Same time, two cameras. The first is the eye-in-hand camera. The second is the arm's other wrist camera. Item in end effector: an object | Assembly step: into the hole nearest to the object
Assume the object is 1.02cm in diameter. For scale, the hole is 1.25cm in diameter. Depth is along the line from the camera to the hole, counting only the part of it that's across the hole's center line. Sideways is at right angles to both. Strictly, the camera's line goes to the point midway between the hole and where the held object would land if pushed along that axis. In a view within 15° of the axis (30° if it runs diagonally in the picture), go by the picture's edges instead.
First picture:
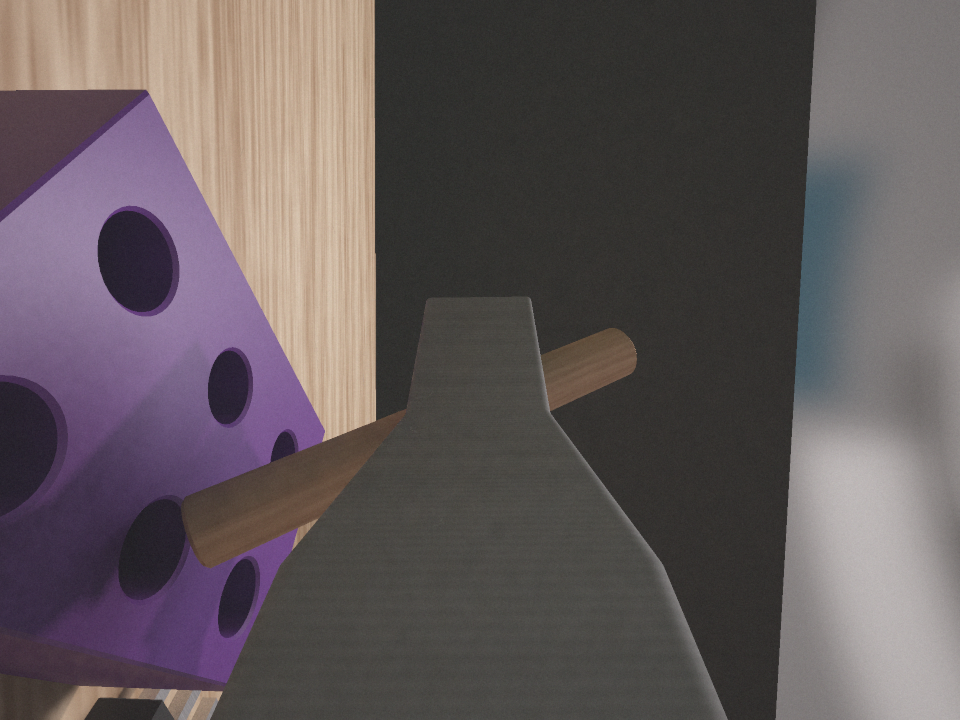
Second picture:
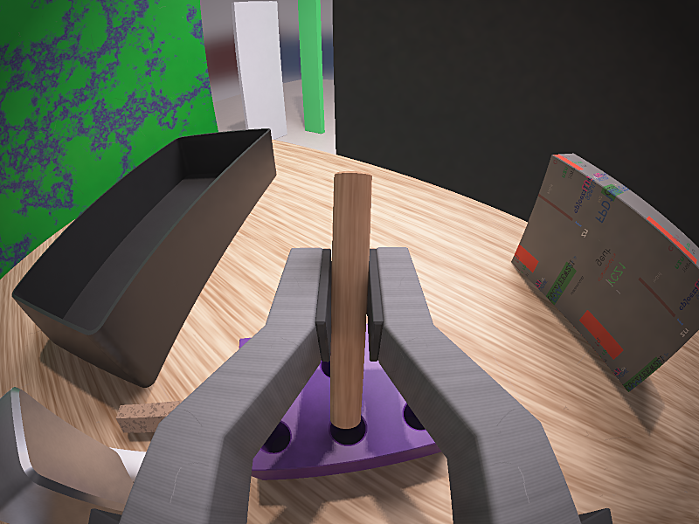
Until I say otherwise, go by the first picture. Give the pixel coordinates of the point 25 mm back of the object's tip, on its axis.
(370, 458)
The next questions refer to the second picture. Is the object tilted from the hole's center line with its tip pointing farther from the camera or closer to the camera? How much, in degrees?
33° closer
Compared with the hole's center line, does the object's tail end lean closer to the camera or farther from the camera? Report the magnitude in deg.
33° farther
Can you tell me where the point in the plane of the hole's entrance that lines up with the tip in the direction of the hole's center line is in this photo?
(345, 423)
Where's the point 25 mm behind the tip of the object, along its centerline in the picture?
(347, 357)
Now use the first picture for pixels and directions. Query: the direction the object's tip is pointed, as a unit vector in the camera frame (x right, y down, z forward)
[-0.85, 0.32, -0.41]
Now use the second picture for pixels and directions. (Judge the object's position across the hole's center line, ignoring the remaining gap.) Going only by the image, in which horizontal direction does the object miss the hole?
Leftward
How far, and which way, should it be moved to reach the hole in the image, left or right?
0.7 mm right
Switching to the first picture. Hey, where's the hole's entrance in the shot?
(159, 547)
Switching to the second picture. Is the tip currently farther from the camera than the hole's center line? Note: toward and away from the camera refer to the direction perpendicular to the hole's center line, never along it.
yes
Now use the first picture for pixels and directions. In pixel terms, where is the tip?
(194, 533)
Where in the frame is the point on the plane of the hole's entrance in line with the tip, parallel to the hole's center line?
(163, 532)
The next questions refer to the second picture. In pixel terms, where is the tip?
(345, 420)
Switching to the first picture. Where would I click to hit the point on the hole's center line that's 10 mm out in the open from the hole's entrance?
(232, 549)
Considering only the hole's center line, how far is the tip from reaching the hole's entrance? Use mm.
4.3 mm
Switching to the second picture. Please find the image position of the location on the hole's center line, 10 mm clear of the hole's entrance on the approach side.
(347, 420)
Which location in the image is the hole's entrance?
(347, 428)
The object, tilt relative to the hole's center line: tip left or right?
left
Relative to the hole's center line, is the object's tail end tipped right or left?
right
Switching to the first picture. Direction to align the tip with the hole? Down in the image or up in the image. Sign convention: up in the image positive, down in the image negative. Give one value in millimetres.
-1.9
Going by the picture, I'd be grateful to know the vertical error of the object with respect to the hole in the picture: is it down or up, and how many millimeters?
Up, 1.9 mm
